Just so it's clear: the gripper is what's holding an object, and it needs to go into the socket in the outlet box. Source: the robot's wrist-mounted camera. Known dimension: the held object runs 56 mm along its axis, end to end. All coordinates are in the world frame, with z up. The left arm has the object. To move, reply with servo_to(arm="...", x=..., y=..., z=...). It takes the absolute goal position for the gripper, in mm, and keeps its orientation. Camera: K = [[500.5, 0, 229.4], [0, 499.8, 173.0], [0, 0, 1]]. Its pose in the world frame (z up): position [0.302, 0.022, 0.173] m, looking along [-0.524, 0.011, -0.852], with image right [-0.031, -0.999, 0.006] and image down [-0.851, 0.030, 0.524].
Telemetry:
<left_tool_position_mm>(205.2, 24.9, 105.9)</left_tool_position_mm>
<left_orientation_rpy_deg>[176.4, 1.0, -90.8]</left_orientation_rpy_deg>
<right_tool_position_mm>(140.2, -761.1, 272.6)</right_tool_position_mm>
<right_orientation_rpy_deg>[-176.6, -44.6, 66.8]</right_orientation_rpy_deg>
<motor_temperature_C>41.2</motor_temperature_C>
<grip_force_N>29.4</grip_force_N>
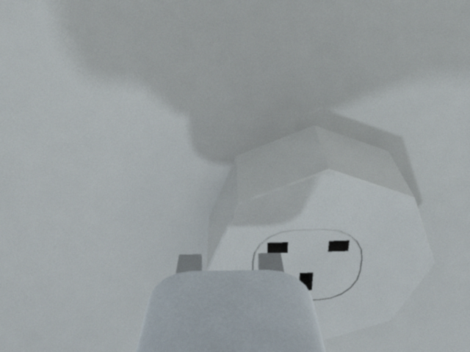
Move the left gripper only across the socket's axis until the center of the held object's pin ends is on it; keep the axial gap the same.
servo_to(arm="left", x=180.8, y=-2.9, z=105.9)
